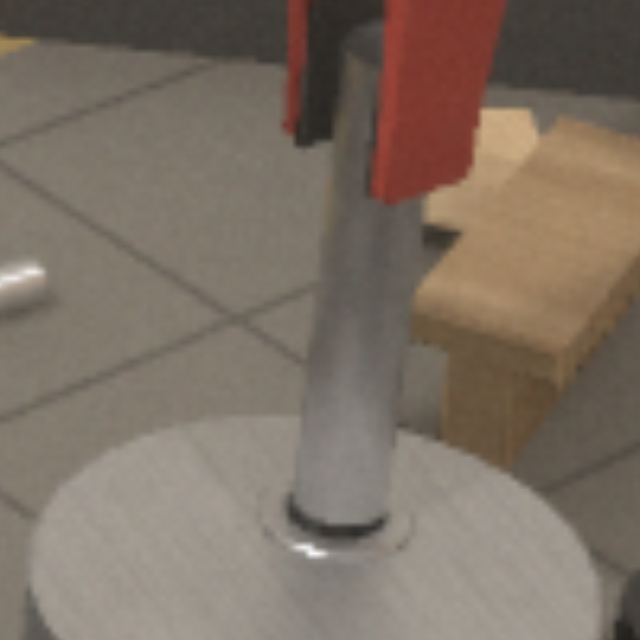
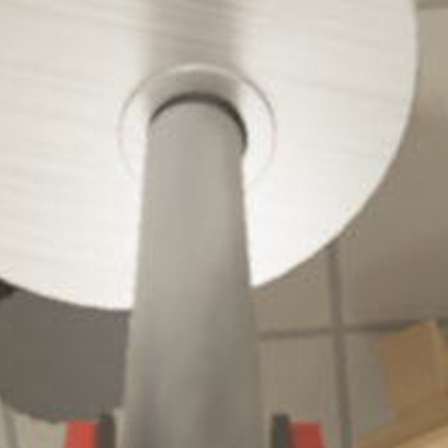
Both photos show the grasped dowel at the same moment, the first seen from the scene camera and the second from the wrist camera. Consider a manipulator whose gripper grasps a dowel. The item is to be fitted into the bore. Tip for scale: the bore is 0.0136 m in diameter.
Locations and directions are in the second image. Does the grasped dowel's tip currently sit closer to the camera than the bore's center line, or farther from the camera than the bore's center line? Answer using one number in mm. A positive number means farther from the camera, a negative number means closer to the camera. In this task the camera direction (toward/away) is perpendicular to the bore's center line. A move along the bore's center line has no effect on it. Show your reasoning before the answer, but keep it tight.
The second image: tip at [193, 147], bore at [197, 138]
The first image: tip at [339, 498], bore at [335, 510]
Let g be the gap along the axis, d the offset away from the second image's camera, and s the offset to the right in the second image
s ≈ -0.5 mm
In the second image it looks 1.1 mm out along the axis: 0.52 g + 0.86 d = 1.1
In the first image it looks 1.6 mm out along the axis: 0.83 g + 0.37 d + 0.42 s = 1.6
Solving: g = 2.2 mm, d = -0.1 mm
So: -0.1
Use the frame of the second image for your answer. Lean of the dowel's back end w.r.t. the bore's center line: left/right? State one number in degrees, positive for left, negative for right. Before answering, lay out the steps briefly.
Tip at [193, 147]
30 mm back along its center line: [193, 312]
If it were straight, that would be at [191, 310]
The difference has a component of 2.4 px right
At about 9.9 px/mm, that's 2.4 / 9.9 = 0.2 mm
Its back end leans asin(0.2 / 30) = 0° that way
So: 0
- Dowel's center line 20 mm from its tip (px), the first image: [355, 368]
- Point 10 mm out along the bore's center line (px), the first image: [343, 446]
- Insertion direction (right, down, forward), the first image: [-0.08, 0.85, 0.52]
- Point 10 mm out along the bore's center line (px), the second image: [197, 183]
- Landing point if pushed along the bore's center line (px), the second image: [193, 138]
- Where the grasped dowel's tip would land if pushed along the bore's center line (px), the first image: [337, 512]
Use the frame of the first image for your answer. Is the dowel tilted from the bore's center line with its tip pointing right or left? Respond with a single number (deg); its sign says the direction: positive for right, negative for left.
0
